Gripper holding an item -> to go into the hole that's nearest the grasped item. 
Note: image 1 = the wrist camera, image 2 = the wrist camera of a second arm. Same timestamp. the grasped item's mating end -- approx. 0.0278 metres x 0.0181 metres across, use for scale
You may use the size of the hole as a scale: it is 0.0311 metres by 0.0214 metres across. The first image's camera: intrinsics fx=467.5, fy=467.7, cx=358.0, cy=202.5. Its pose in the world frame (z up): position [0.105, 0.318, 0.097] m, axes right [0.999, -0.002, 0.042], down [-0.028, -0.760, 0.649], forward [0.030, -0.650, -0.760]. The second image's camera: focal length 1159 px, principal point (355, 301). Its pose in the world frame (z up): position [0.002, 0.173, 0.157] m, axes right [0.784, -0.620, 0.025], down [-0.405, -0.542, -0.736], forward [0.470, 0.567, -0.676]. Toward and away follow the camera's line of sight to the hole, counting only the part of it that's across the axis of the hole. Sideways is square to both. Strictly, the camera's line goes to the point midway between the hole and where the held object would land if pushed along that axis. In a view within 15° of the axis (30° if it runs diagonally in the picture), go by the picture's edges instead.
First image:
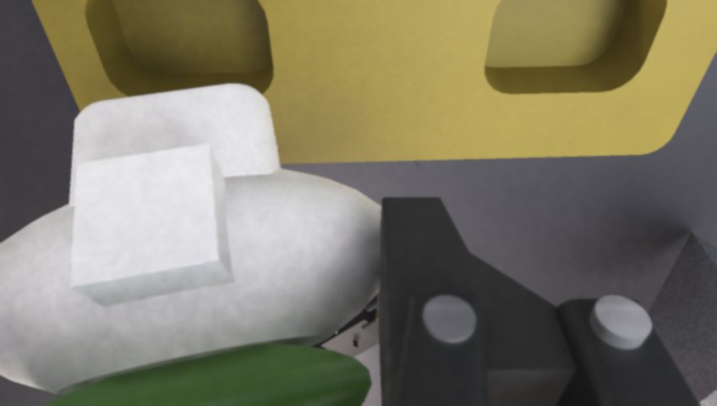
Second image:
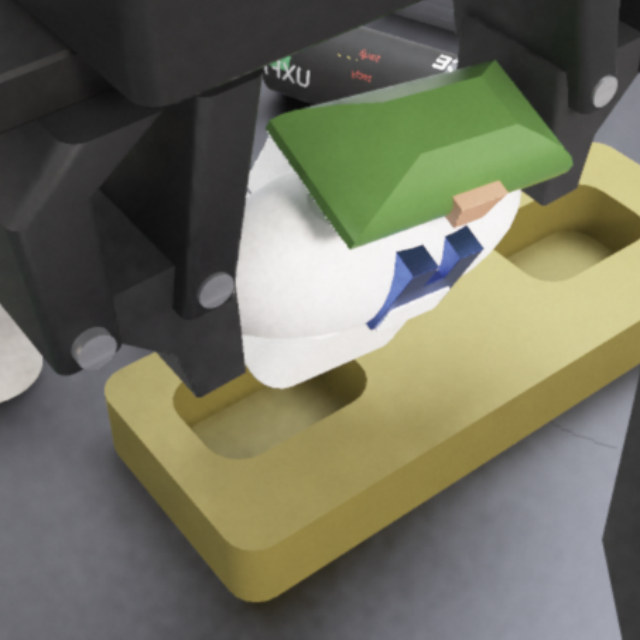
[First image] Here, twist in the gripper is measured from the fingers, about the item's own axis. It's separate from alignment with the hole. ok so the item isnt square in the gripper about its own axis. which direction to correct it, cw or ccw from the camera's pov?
ccw

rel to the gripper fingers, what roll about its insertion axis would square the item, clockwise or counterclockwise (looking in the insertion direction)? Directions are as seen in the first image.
counterclockwise

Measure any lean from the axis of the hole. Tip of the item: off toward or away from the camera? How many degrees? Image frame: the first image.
Toward, 13°

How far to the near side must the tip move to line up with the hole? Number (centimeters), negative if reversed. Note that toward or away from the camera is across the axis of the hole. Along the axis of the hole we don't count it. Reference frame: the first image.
+0.29

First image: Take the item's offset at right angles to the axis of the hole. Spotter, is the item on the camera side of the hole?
No

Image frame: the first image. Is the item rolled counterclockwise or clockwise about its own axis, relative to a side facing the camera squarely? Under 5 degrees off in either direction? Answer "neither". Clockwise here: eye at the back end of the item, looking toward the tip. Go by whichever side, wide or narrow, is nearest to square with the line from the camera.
Counterclockwise

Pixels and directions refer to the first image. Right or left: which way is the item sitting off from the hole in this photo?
right

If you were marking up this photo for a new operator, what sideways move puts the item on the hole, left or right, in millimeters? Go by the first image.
Left, 5.7 mm
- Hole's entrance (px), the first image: (184, 47)
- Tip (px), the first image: (183, 128)
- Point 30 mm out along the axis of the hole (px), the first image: (128, 138)
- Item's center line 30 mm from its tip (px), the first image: (194, 312)
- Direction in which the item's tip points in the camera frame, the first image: [-0.21, -0.88, 0.44]
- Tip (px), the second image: (304, 322)
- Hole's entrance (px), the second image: (271, 388)
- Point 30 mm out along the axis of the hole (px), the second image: (266, 252)
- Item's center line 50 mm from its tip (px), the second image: (451, 114)
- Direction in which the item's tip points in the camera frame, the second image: [-0.40, 0.53, 0.75]
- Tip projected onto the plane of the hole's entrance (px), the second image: (305, 401)
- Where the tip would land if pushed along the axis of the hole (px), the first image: (207, 77)

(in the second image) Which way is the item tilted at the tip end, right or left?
Left

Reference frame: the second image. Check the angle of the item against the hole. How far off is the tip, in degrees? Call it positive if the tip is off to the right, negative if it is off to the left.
-21°
